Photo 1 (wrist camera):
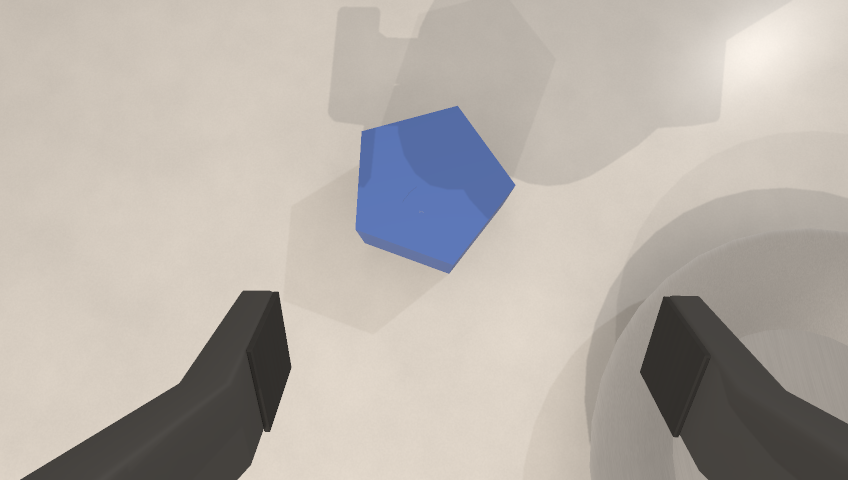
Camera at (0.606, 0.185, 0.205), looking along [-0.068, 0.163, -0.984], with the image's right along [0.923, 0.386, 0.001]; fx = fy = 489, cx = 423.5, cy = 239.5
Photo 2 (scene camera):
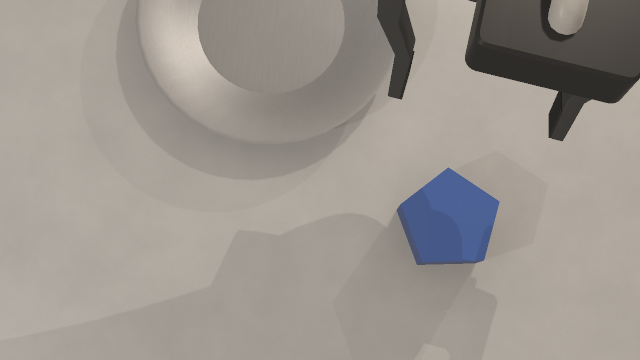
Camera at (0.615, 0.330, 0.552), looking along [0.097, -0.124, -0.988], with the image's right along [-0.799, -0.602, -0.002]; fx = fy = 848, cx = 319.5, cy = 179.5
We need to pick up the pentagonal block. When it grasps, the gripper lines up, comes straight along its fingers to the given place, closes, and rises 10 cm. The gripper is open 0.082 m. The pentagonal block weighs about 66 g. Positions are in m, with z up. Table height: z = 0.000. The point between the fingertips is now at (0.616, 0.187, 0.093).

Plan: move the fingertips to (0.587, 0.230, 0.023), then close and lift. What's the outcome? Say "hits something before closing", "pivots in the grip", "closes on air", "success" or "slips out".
success

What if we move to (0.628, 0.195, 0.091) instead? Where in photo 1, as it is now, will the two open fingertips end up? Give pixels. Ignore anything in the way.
(350, 319) and (705, 324)

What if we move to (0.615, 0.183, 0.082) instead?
(288, 347) and (620, 351)

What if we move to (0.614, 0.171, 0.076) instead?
(272, 387) and (594, 391)

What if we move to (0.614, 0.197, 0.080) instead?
(310, 290) and (631, 294)

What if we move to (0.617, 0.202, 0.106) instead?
(308, 265) and (708, 270)

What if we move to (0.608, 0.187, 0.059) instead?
(294, 320) and (573, 323)
